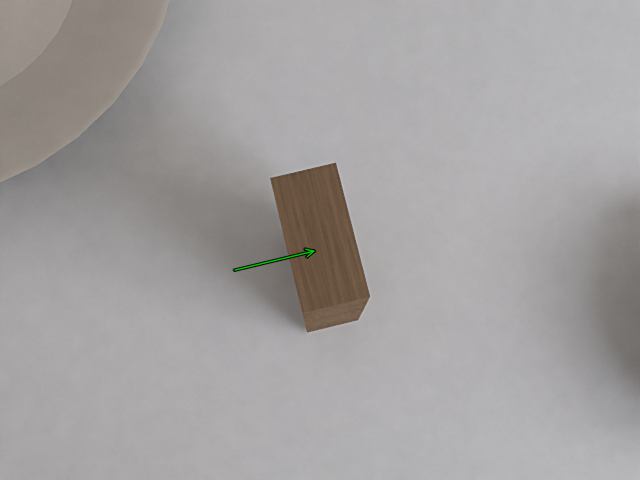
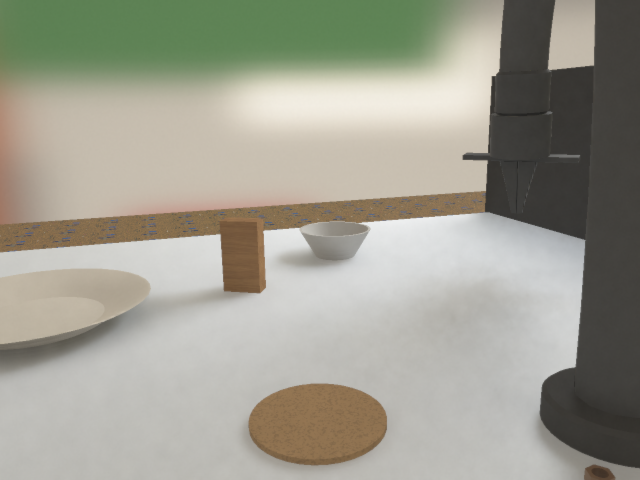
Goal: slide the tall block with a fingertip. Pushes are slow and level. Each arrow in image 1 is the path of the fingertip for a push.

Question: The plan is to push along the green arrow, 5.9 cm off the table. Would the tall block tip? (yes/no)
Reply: yes
